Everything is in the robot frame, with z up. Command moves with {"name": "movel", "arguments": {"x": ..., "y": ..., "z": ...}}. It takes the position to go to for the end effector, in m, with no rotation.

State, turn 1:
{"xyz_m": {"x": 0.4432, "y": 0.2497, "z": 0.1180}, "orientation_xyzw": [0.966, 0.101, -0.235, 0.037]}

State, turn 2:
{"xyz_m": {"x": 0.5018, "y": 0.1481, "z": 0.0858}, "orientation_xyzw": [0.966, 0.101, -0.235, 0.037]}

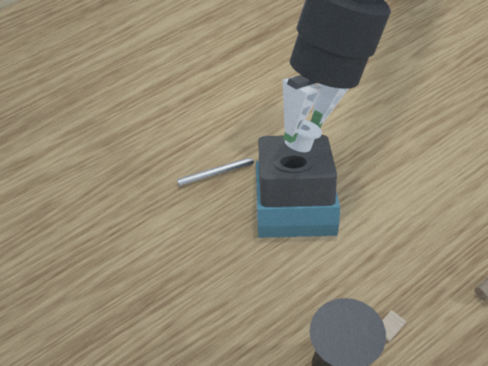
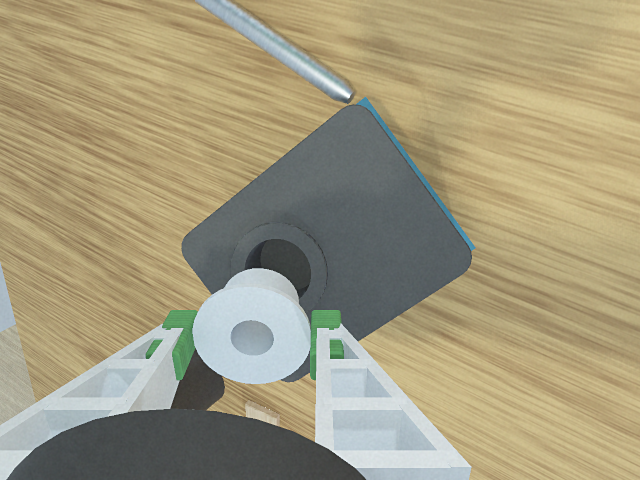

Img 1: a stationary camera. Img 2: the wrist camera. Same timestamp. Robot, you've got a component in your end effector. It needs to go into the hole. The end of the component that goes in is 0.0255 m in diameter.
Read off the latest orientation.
[0.966, 0.101, -0.235, 0.037]
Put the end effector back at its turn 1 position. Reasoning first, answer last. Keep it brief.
Now at {"x": 0.5018, "y": 0.1481, "z": 0.0858}
Move by {"x": -0.0586, "y": 0.1016, "z": 0.0322}
x: 0.5018 - 0.0586 = 0.4432
y: 0.1481 + 0.1016 = 0.2497
z: 0.0858 + 0.0322 = 0.1180
Answer: {"name": "movel", "arguments": {"x": 0.4432, "y": 0.2497, "z": 0.1180}}
